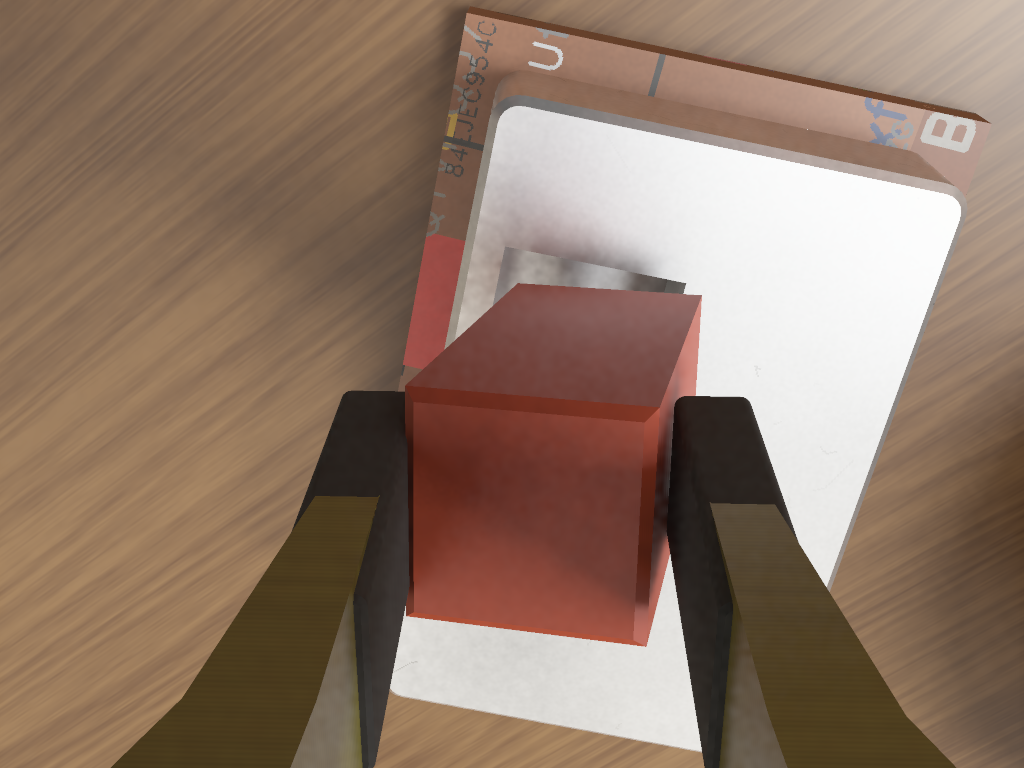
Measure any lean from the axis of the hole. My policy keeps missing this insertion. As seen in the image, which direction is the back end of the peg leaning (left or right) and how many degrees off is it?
Left, 10 degrees

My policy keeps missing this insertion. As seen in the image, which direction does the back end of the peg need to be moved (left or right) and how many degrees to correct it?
Right, 10 degrees

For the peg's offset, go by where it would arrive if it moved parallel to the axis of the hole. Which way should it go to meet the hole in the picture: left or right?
Left

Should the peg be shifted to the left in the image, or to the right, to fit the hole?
It should be shifted to the left.

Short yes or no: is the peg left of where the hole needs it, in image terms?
No

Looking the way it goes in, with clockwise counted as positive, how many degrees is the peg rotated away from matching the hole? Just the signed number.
-11

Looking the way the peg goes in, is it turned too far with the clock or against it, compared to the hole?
Against it

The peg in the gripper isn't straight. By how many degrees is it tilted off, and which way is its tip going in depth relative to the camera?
9°, tip away from the camera

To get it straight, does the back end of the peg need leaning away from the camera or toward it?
Away from the camera
